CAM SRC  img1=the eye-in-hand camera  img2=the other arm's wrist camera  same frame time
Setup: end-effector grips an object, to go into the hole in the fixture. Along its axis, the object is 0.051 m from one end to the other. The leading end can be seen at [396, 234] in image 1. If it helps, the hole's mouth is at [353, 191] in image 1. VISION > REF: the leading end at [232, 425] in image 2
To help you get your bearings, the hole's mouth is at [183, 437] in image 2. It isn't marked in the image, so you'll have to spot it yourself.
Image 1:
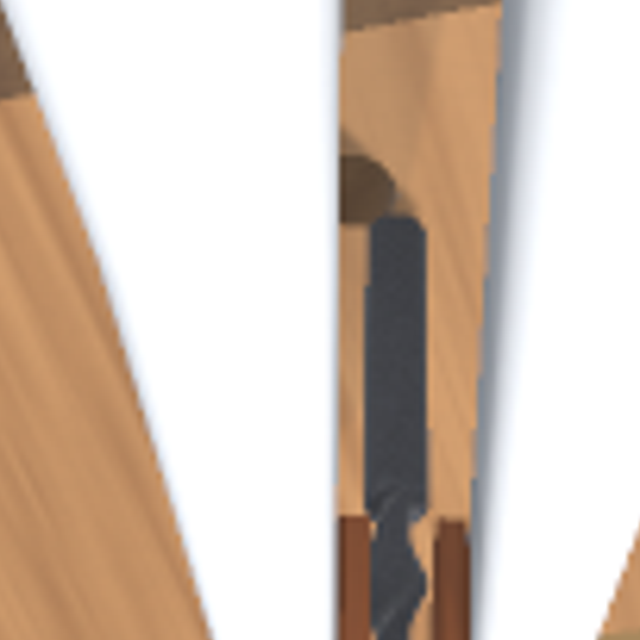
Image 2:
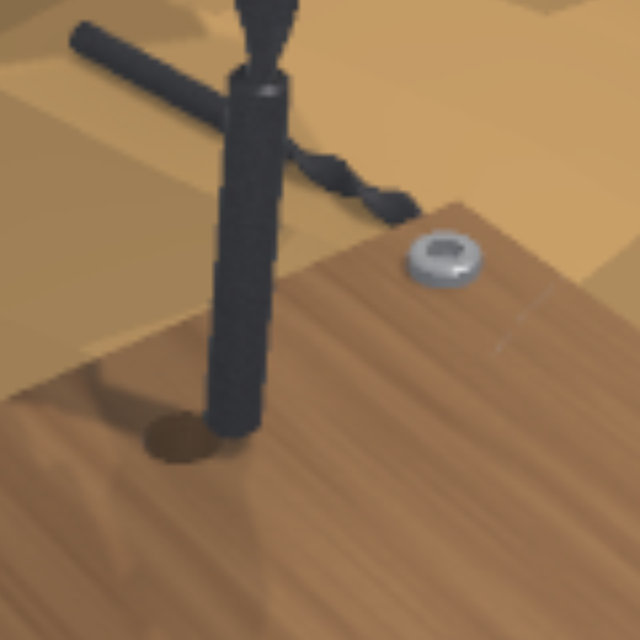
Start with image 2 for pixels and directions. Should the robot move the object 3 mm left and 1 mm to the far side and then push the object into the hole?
Not yet. Tilt the object's tail end 6° left and 2° to the near side, pivoting on its leading end. Then make that move, and push it straight in.
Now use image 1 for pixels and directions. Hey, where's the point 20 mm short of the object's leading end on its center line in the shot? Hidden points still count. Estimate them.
[396, 469]
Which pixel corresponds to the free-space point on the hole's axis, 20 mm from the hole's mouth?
[307, 423]
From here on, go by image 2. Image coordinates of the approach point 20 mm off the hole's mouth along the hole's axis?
[163, 148]
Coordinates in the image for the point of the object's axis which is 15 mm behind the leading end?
[249, 204]
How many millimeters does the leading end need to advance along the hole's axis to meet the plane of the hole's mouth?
1 mm
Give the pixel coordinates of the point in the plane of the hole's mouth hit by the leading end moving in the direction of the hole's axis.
[233, 444]
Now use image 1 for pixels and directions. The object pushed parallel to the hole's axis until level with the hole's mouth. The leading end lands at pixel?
[399, 219]
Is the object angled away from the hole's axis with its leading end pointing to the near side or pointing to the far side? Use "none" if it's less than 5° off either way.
none
